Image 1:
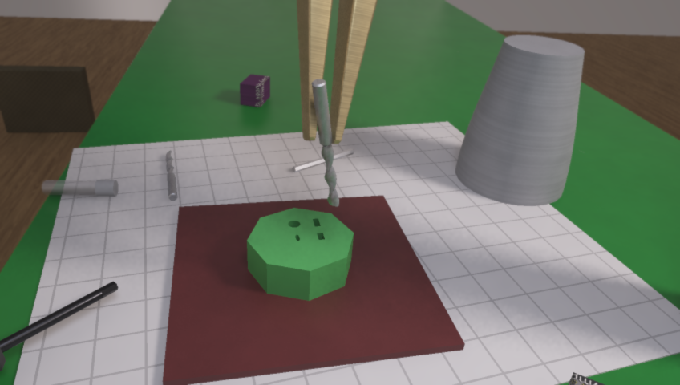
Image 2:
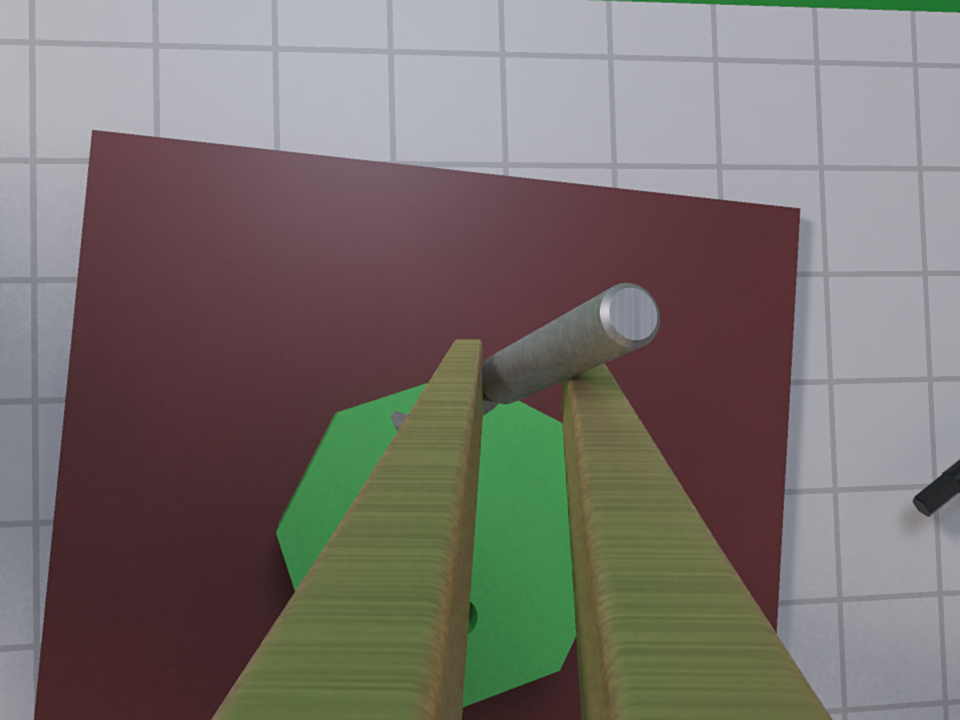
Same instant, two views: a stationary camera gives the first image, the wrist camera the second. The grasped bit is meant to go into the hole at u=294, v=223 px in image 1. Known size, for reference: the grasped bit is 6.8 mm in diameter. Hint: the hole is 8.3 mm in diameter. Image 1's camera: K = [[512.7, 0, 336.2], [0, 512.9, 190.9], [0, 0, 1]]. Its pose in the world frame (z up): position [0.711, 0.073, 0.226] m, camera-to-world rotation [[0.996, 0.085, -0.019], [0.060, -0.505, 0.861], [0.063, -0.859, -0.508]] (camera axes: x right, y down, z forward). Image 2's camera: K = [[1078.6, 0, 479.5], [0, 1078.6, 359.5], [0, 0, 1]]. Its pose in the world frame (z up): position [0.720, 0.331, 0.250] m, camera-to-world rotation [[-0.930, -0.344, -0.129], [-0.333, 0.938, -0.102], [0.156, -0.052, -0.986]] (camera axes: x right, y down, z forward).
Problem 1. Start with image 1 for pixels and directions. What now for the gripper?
Swing the grasped bit's tail end 9 degrees to the right and 12 degrees away from the viewer, pivoting on its leading end. Move the grasped bit 24 mm to the left and 34 mm away from the viewer. Then slide it straight in.
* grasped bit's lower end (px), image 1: (333, 203)
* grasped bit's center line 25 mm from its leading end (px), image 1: (329, 171)
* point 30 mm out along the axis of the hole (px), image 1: (295, 185)
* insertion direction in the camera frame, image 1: [-0.06, 0.86, 0.51]
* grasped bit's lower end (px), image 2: (405, 427)
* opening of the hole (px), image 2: (457, 617)
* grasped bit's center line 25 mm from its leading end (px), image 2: (453, 403)
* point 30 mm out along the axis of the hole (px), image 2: (480, 648)
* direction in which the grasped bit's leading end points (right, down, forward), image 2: [-0.35, 0.20, 0.92]
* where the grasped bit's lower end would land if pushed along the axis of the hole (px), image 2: (389, 425)
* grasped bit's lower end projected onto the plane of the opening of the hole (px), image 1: (329, 256)
